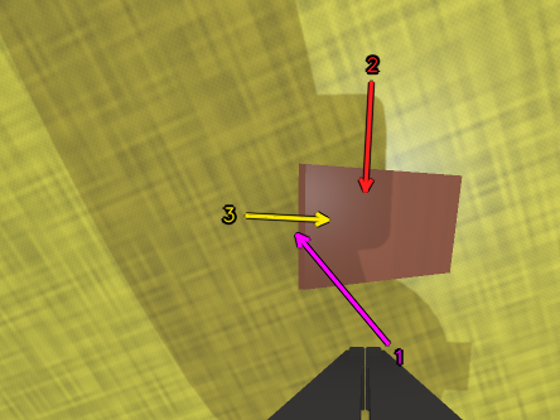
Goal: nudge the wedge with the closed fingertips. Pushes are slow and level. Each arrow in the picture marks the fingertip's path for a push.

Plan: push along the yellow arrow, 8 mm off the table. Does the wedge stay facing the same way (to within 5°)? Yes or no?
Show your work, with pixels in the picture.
The push goes from [246, 215] to [327, 219].
In the picture, it goes mostly right.
The center of mass is at [364, 224].
The push's line passes through the center of mass.
Pushing right, through the center of mass, slides it with almost no turn.
Answer: Yes
